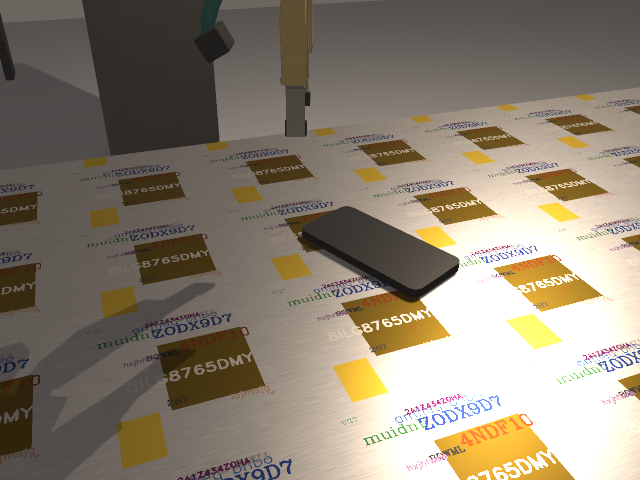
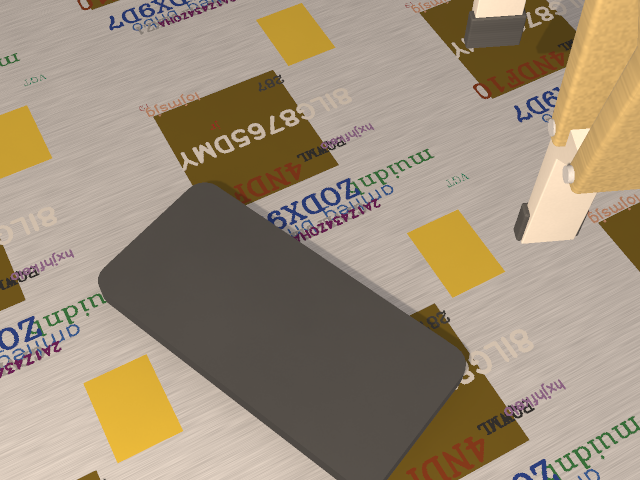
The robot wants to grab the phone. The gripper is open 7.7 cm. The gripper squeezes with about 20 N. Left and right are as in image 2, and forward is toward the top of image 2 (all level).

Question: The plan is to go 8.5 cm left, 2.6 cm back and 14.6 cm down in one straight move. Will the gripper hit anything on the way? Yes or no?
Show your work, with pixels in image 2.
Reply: Path of the gripper's tip: (516, 130) to (275, 379)
Height above the table: 14.4 cm to -0.2 cm
After 15.8 cm, a finger hits the phone at (301, 280).
Answer: Yes
